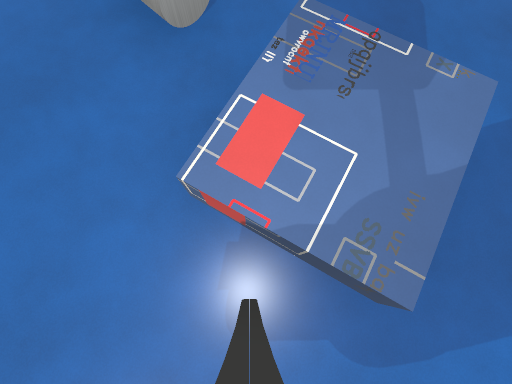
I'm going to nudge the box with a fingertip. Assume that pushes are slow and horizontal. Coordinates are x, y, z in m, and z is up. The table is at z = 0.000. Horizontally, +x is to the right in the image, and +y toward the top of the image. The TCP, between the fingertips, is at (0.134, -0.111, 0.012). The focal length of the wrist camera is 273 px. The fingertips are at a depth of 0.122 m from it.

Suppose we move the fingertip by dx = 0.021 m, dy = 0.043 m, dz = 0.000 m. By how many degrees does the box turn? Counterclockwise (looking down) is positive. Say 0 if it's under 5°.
0
